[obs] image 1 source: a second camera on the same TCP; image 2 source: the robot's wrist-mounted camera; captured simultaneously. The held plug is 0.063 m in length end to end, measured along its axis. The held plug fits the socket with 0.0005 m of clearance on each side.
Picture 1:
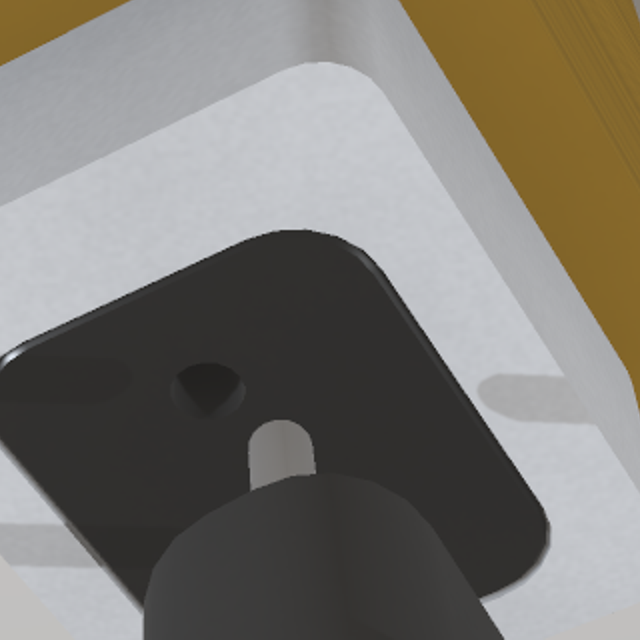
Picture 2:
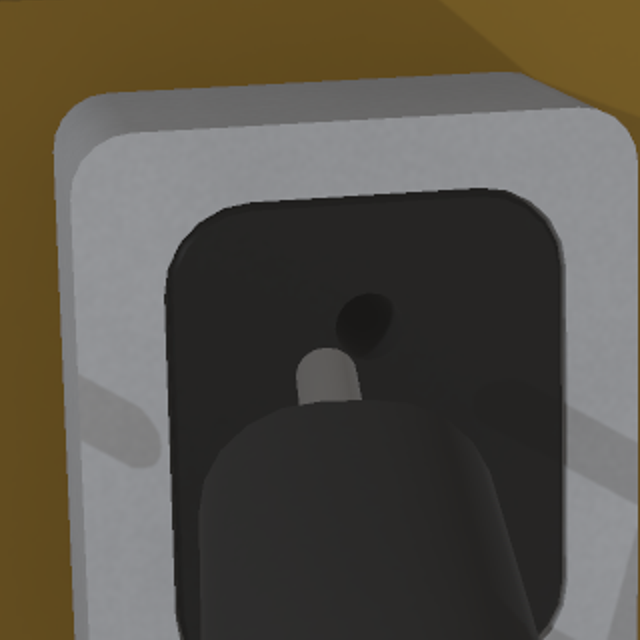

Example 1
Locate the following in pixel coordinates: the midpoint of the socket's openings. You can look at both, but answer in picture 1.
(272, 475)
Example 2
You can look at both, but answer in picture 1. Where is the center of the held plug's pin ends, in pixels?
(348, 546)
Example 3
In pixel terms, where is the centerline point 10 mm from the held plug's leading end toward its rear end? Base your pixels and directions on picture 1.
(360, 631)
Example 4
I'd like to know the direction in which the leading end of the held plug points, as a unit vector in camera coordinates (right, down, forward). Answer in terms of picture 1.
[-0.02, -0.32, 0.95]
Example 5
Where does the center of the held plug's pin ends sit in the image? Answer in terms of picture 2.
(326, 486)
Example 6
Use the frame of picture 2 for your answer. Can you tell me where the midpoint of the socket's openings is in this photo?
(371, 442)
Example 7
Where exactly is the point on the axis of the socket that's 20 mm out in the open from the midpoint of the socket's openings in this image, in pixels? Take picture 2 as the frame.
(437, 539)
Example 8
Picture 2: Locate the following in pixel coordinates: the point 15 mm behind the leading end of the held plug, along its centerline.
(343, 606)
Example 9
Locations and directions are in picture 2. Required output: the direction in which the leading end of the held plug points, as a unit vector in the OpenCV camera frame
[-0.02, -0.32, 0.95]
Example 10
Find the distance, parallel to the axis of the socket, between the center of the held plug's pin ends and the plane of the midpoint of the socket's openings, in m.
0.0097 m
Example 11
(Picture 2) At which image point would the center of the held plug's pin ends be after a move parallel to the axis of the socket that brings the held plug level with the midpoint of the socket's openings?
(301, 443)
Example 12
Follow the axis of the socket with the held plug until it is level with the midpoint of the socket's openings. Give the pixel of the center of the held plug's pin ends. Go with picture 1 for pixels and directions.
(341, 451)
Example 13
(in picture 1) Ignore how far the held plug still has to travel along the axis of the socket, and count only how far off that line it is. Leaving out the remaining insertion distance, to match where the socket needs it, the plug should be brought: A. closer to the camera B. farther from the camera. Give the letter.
B
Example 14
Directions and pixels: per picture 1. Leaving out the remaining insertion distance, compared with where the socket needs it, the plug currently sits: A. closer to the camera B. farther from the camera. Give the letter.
A
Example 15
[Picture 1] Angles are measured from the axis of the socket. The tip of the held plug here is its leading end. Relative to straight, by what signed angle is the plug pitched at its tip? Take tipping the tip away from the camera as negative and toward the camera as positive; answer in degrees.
-12.9°
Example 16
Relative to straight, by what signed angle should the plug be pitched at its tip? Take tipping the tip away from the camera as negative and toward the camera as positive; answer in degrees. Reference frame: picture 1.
+12.9°
